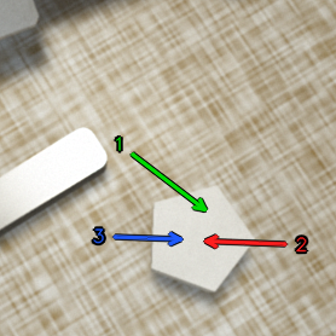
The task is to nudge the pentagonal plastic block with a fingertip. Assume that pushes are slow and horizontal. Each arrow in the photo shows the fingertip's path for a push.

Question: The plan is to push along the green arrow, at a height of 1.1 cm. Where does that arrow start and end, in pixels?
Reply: From (132, 154) to (204, 209)

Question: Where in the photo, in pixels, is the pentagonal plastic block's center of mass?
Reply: (196, 239)

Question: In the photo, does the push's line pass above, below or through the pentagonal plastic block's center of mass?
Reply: Above it

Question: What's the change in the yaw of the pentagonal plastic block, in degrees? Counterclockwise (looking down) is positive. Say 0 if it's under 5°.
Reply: -21
